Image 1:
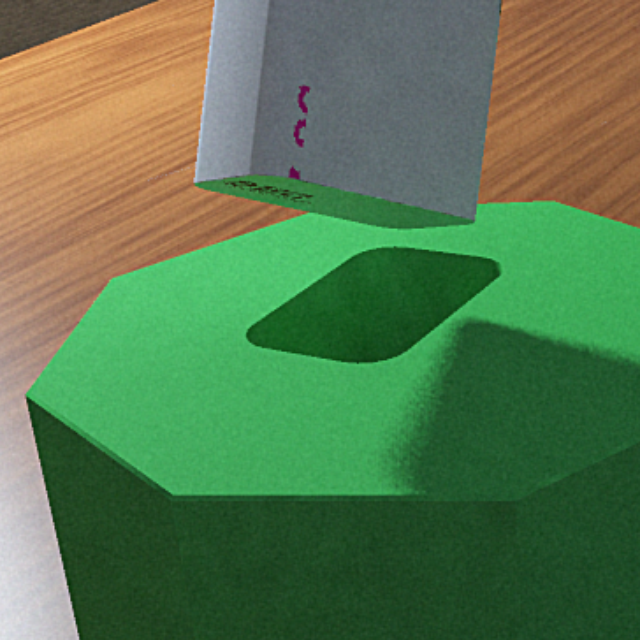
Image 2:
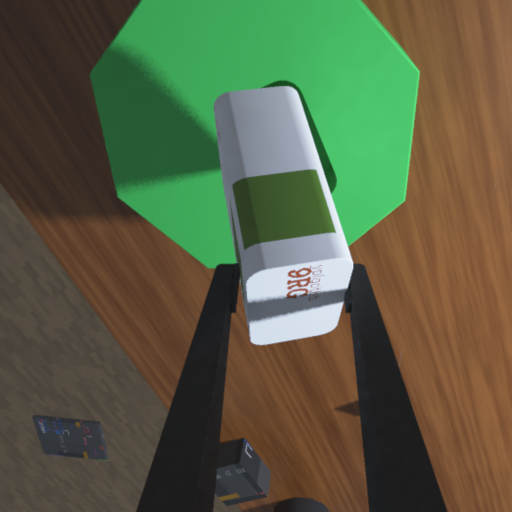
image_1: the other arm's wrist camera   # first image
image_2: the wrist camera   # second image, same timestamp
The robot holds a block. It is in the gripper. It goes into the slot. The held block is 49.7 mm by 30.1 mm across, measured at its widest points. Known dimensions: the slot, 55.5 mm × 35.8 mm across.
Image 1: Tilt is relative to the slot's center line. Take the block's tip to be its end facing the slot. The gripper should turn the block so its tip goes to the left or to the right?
So the tip goes to the right.

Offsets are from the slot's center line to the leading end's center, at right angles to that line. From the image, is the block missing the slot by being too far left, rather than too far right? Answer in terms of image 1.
Yes

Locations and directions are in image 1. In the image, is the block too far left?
Yes

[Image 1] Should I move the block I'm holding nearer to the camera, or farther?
I should move it farther.

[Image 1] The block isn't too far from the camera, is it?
No, it isn't.

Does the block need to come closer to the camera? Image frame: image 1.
No.

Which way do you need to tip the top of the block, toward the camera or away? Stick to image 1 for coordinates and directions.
toward

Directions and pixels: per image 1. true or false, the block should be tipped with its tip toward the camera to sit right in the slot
false
